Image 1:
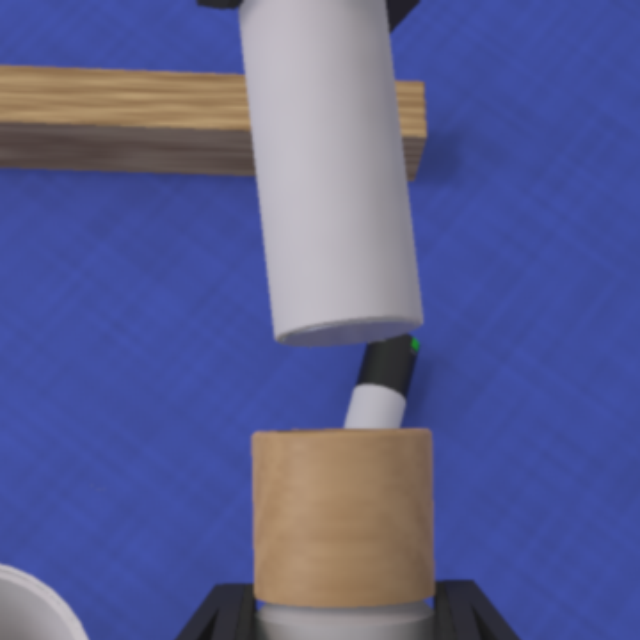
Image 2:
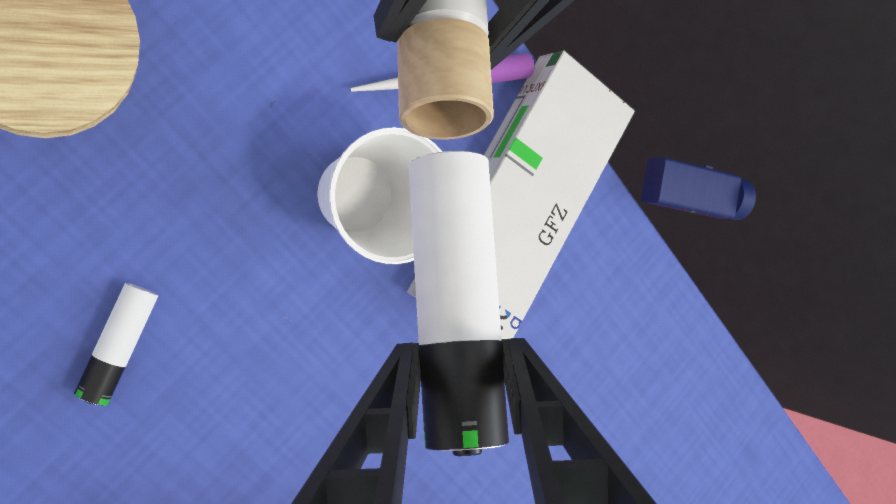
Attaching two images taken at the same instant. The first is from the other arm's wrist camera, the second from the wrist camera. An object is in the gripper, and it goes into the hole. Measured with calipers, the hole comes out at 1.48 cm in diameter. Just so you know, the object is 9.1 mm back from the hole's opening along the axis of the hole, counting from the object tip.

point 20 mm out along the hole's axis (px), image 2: (450, 221)
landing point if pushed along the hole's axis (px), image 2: (446, 115)

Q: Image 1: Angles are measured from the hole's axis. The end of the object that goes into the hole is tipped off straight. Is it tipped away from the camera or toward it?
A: toward

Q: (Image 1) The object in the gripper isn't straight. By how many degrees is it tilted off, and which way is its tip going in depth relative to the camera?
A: 6.1°, tip toward the camera
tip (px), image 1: (349, 334)
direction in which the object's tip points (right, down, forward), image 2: [-0.06, -0.98, 0.17]
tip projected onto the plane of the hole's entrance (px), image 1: (351, 430)
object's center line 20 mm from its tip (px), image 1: (326, 130)
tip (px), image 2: (448, 161)

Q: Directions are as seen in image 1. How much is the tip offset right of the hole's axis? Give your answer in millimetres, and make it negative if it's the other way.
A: 0.9

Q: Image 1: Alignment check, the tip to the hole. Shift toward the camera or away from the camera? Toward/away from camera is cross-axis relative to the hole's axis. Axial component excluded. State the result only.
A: away

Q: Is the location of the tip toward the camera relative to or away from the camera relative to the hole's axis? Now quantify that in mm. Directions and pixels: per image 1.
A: 1.3 mm toward
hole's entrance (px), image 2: (446, 119)
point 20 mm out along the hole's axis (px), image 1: (338, 222)
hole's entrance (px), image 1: (341, 430)
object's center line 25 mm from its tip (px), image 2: (457, 300)

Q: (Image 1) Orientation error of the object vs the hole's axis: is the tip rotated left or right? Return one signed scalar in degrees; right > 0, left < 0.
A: 5.6

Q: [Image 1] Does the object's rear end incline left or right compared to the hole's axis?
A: left
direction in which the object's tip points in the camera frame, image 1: [0.11, 0.99, -0.07]
